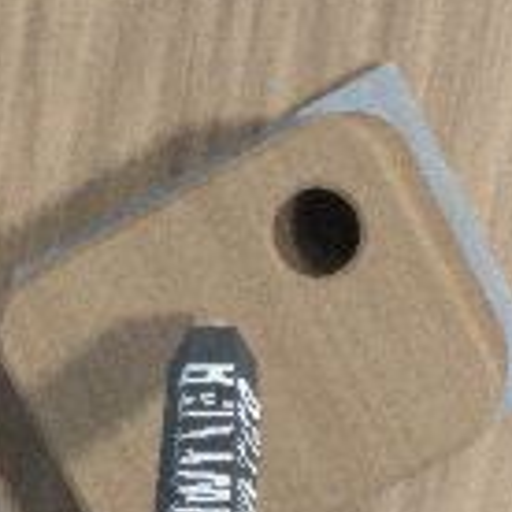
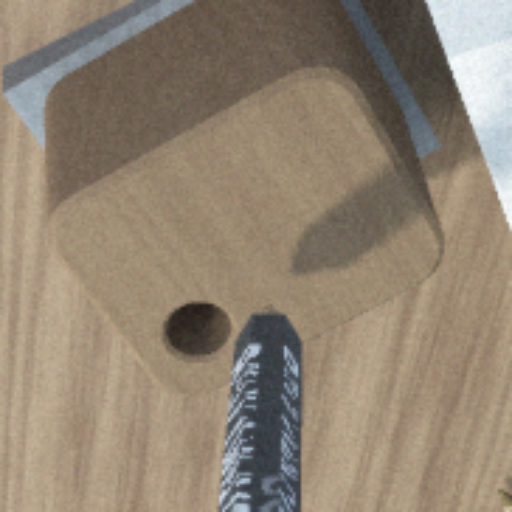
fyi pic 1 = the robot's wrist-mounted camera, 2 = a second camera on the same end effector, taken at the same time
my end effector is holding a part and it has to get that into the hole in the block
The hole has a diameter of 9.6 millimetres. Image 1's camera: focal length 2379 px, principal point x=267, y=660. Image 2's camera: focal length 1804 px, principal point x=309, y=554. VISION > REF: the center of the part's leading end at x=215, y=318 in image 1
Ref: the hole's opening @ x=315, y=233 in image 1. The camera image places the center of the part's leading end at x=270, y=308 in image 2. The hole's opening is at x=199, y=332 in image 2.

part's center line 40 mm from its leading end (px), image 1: x=207, y=468
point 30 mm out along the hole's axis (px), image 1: x=283, y=252
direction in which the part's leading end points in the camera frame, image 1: [0.00, -0.47, 0.88]
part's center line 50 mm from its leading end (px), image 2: x=262, y=458
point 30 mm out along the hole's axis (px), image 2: x=216, y=461
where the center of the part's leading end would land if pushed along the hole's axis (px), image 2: x=265, y=278
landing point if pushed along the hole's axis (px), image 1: x=225, y=312
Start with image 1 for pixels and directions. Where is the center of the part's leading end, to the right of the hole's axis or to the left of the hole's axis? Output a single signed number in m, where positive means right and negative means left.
-0.0098
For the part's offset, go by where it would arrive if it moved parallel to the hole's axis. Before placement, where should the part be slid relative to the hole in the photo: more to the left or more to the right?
It should be slid more to the right.
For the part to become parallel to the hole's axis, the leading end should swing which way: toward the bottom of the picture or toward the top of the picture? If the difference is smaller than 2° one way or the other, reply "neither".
down
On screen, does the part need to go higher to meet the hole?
Yes
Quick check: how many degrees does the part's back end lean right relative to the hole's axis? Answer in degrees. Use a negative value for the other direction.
7
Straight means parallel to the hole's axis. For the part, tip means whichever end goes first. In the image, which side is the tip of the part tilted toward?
Left
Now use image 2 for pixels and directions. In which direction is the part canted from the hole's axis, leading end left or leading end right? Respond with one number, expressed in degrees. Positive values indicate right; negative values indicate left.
5
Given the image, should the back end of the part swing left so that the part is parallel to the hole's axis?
no
